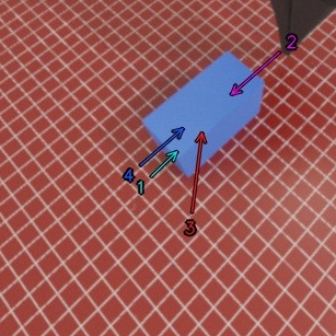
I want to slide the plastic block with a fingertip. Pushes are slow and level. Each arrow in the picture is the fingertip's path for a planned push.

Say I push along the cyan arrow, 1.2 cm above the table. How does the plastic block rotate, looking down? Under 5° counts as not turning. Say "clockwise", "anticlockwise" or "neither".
neither
